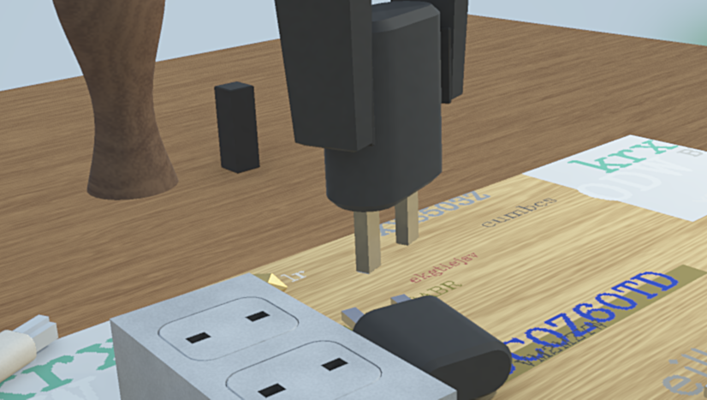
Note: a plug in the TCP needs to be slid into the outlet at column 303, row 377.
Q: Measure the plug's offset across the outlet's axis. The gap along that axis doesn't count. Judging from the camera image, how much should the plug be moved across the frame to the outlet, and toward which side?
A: 25.4 mm toward the left
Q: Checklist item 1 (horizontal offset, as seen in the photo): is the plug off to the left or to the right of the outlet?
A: Right
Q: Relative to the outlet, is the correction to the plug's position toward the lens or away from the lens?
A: Away from the lens
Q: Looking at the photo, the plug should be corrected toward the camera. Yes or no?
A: No
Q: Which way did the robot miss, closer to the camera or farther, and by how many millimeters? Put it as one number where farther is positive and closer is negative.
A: -1.7 mm
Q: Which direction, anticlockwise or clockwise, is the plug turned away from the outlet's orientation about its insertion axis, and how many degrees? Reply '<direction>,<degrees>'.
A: anticlockwise,22
